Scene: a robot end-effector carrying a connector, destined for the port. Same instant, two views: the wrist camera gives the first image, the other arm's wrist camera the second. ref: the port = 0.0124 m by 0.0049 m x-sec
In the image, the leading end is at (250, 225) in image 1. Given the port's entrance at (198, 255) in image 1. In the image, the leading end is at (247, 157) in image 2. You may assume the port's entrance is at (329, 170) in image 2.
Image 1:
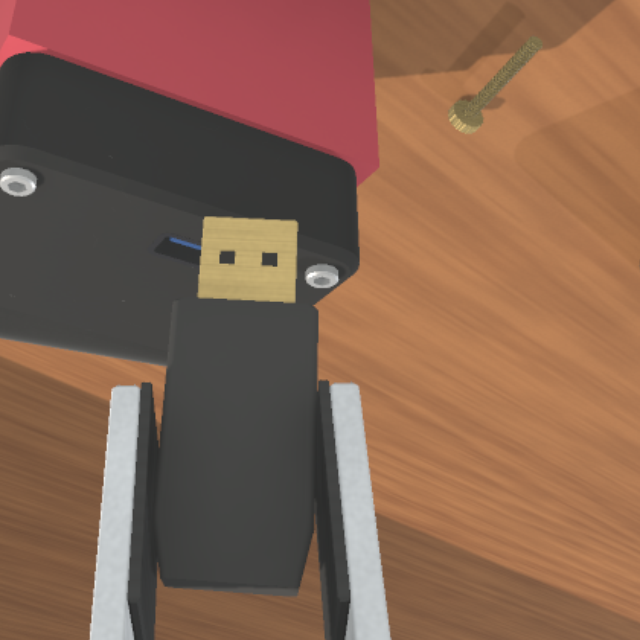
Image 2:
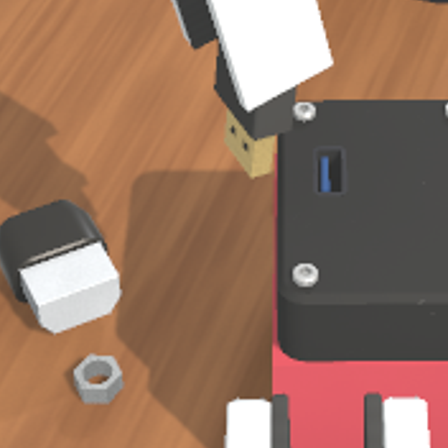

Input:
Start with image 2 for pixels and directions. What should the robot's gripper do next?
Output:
Swing the connector's tail end 6 deg left, pivoting on its leading end. Twist it 29 deg clockwise, as seen from its tail end. Move the connector 17 mm right. Then push it straight in.
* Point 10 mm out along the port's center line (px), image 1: (194, 317)
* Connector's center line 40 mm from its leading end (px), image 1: (231, 552)
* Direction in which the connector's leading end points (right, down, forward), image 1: [0.08, -0.86, 0.51]
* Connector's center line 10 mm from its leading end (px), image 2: (251, 118)
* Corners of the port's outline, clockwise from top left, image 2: (317, 149), (341, 149), (342, 192), (318, 192)
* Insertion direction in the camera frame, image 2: [0.02, 0.79, 0.61]
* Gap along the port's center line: 4 mm
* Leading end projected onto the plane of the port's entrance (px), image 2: (247, 172)
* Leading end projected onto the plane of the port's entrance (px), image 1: (251, 199)

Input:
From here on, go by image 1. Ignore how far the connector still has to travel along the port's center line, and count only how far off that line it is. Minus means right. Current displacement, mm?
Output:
-7 mm

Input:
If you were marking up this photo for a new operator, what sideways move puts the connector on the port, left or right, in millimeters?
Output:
Left, 7 mm
